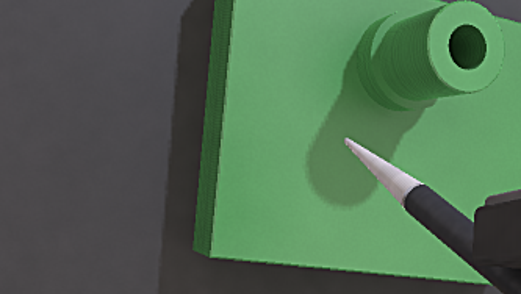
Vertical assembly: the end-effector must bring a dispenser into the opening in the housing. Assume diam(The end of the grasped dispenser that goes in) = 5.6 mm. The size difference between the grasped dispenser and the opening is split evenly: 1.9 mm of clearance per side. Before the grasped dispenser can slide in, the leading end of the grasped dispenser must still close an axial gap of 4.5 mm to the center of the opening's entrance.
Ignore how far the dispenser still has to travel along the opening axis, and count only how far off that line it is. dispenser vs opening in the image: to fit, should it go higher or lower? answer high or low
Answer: high
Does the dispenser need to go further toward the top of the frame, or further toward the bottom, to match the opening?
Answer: Further toward the top
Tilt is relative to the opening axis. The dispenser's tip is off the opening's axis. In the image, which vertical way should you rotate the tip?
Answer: Down
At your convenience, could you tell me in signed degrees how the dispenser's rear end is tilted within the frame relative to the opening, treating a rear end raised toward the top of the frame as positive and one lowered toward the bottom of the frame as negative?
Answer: -26°
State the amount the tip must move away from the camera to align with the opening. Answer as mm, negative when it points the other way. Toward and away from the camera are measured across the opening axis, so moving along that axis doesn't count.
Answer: +33.2
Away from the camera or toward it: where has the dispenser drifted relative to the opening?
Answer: Toward it
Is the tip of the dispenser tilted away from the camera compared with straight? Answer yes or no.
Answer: no
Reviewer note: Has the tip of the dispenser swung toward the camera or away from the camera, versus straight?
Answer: The tip has swung 6° toward the camera.
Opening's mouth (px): (467, 47)
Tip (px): (346, 140)
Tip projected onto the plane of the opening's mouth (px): (338, 141)
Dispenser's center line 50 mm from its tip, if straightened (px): (466, 133)
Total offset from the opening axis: 36.1 mm
